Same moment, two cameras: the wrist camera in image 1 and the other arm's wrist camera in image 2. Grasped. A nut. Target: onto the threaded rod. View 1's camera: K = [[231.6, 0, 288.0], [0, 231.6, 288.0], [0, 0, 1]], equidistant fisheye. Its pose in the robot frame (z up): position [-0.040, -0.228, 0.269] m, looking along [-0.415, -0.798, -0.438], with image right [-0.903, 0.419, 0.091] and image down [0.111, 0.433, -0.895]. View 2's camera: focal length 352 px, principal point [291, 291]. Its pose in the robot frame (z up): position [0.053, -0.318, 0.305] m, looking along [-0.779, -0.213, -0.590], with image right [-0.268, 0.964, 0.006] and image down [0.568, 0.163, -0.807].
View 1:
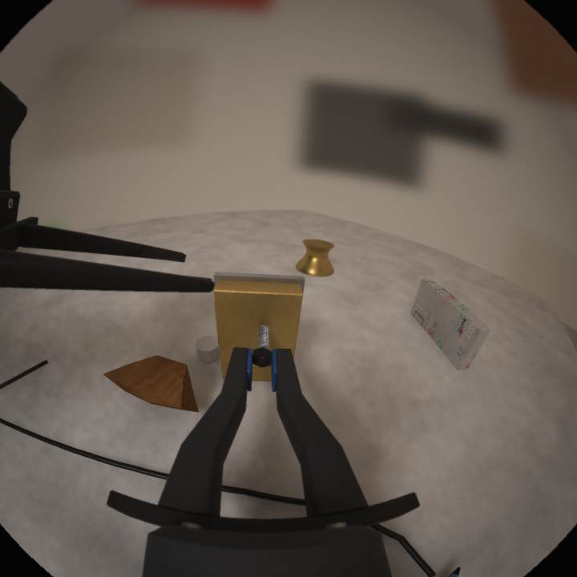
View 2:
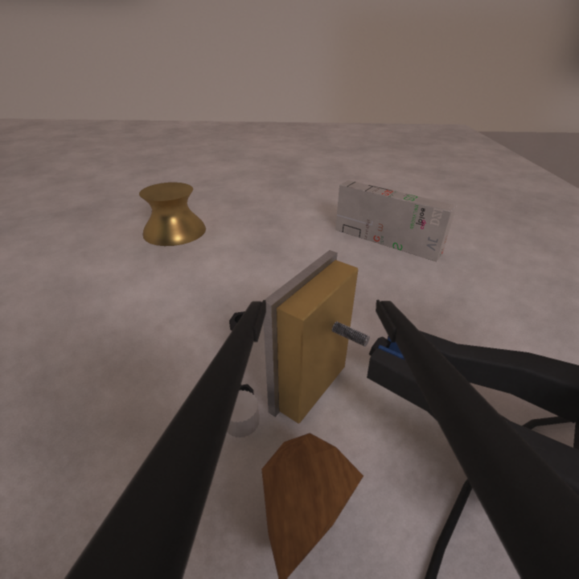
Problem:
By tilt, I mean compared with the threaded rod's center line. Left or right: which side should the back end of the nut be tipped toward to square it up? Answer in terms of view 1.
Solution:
Right
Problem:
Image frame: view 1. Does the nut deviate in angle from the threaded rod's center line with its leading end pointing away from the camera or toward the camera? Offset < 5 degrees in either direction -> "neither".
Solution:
toward
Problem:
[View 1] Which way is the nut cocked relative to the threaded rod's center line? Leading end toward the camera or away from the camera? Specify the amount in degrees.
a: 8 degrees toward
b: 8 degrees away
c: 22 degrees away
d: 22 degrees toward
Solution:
a
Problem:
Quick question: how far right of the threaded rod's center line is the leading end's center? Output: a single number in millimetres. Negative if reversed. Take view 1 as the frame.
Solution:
0
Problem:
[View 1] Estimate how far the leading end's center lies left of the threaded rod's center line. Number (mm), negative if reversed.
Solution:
0
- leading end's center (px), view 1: [263, 353]
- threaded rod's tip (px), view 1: [264, 348]
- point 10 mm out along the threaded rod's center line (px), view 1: [263, 361]
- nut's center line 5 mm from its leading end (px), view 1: [261, 361]
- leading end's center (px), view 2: [375, 345]
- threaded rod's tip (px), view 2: [367, 341]
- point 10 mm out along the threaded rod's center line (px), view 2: [386, 350]
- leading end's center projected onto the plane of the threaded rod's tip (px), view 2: [366, 341]
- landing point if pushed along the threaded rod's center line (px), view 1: [263, 348]
